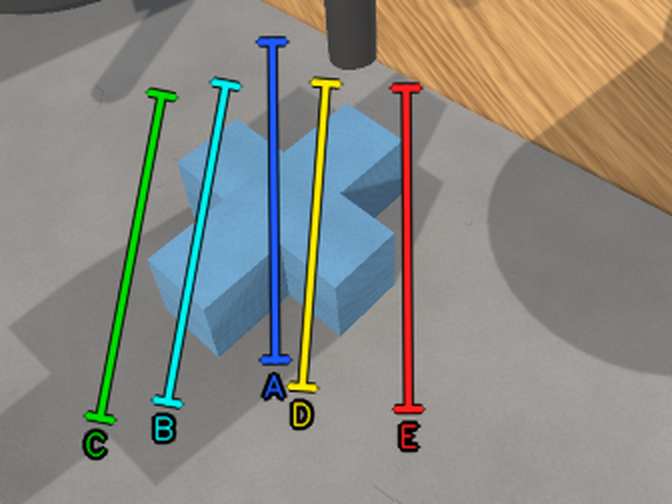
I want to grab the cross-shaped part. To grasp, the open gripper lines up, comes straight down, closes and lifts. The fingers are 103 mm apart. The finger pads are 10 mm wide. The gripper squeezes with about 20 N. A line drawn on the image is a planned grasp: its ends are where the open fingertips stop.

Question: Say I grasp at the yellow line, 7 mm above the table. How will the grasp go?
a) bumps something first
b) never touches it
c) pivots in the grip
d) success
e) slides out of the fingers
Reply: d
